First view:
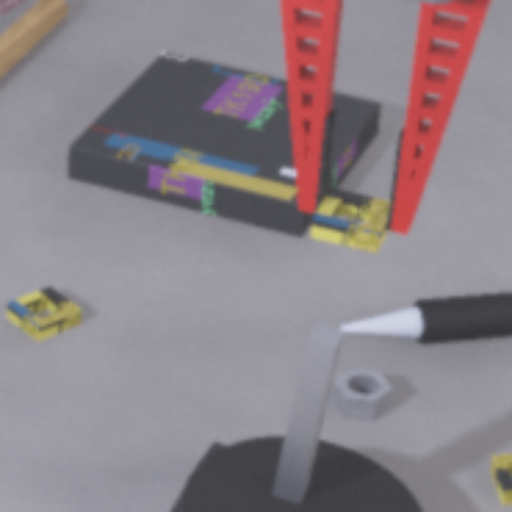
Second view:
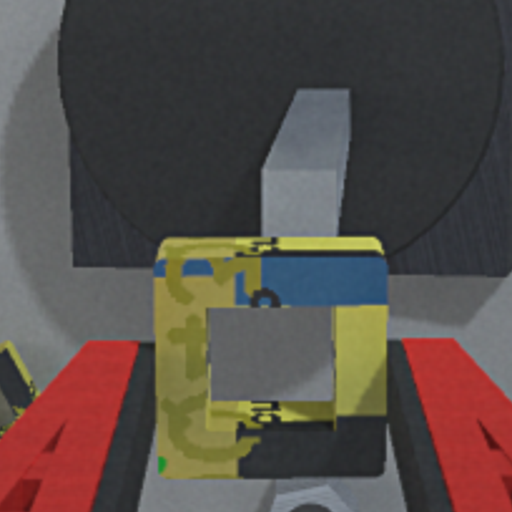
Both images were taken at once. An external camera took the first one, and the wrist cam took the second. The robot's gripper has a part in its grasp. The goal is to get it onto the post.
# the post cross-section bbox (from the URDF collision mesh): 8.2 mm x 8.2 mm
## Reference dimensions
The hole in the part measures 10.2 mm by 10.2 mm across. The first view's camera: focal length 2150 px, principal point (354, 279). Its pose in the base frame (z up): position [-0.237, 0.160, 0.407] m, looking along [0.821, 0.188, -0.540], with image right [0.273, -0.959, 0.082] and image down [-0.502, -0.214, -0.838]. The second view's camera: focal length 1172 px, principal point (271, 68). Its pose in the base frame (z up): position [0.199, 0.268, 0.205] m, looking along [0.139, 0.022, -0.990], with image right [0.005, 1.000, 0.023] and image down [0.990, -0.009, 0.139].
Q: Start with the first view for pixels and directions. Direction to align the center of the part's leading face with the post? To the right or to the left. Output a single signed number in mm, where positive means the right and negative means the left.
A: -1

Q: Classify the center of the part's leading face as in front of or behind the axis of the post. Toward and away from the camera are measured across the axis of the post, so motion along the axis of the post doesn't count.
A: Behind

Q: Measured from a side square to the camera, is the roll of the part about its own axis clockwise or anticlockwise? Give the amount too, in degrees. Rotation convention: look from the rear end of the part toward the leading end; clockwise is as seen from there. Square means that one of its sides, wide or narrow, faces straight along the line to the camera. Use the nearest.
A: 12° clockwise

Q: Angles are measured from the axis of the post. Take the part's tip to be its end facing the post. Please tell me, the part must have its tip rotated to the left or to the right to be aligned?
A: To the left.

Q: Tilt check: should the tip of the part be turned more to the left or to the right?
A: left
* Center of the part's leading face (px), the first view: (352, 229)
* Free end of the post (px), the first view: (326, 334)
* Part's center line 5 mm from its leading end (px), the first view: (354, 213)
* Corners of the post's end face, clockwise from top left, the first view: (316, 322), (344, 331), (336, 347), (307, 337)
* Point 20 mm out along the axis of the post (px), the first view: (340, 275)
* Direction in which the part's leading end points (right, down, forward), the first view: [-0.10, 0.84, 0.54]
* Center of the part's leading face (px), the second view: (271, 342)
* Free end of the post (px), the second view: (299, 206)
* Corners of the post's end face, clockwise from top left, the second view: (262, 169), (336, 170), (335, 243), (262, 241)
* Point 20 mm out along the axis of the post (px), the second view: (284, 260)
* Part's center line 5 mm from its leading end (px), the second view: (271, 366)
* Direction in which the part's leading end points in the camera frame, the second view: [0.00, -0.14, 0.99]
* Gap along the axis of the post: 33 mm
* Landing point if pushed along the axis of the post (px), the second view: (298, 232)
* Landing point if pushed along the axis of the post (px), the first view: (329, 328)
